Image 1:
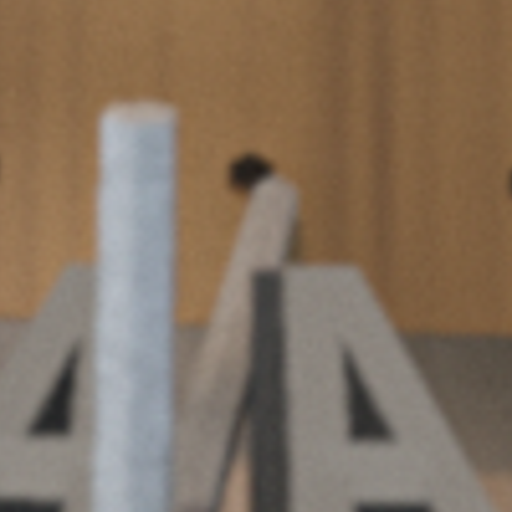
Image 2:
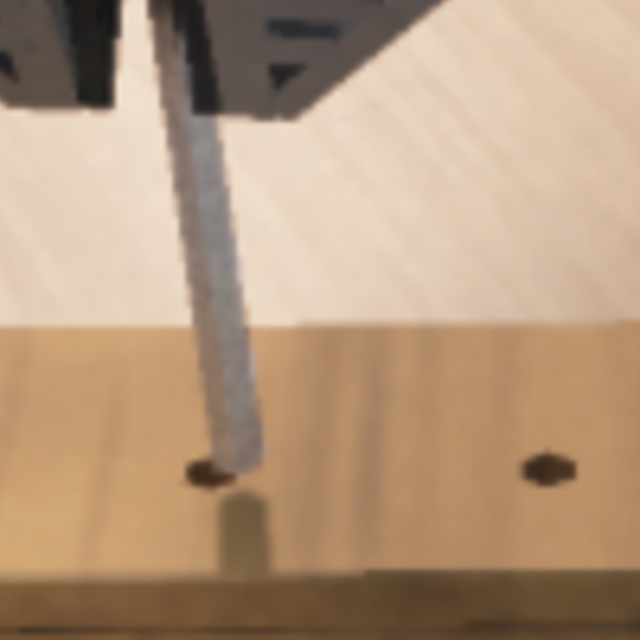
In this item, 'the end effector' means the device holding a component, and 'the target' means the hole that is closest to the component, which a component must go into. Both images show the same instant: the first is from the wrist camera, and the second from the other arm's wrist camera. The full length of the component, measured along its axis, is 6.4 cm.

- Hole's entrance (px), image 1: (250, 177)
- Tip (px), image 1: (275, 199)
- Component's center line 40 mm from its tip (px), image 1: (202, 449)
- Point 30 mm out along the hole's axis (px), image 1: (229, 352)
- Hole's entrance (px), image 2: (211, 472)
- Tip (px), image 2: (240, 462)
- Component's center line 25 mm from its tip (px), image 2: (187, 91)
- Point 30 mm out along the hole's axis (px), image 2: (180, 30)
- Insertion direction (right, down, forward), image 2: [0.03, 0.88, 0.48]
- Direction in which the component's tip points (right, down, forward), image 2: [0.09, 0.88, 0.46]
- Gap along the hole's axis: 1.4 mm
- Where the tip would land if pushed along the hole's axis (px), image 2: (241, 482)
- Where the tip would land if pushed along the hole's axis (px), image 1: (276, 192)
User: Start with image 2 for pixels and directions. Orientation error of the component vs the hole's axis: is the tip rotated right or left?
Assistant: Right
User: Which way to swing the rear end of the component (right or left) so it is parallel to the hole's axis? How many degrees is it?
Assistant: Right, 3.5°
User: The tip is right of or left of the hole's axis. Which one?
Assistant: Right
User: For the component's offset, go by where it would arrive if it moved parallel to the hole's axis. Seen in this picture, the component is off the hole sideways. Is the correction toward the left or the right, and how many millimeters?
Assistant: Toward the left, 1.7 mm
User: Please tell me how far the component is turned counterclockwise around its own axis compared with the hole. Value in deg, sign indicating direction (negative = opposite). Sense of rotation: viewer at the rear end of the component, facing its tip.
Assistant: 0.0
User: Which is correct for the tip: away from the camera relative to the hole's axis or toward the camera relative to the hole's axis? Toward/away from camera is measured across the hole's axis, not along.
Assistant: Toward
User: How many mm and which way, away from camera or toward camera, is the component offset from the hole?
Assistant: 1.2 mm toward the camera.
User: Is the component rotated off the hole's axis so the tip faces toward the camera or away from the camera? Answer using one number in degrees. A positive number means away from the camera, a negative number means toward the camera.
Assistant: -1.6
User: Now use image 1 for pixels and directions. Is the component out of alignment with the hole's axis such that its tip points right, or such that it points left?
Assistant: Right
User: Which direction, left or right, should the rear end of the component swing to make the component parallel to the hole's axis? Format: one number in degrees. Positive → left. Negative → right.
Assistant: -3.8
